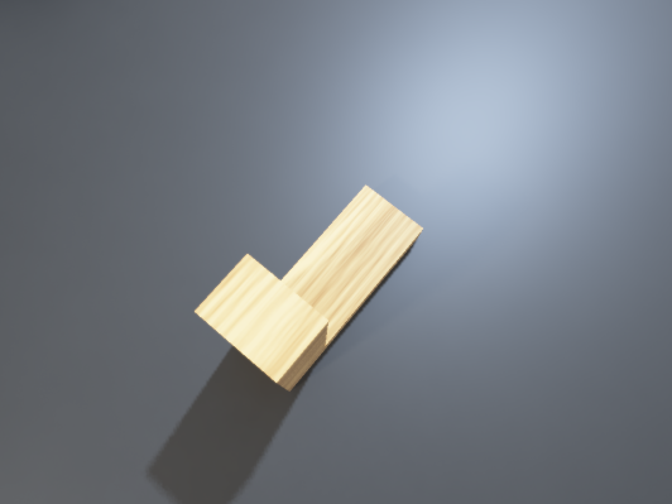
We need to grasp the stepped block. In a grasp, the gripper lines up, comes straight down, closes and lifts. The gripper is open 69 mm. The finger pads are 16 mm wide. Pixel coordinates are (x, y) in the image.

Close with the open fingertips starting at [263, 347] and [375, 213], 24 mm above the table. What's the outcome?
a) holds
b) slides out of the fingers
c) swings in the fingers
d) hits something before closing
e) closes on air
d
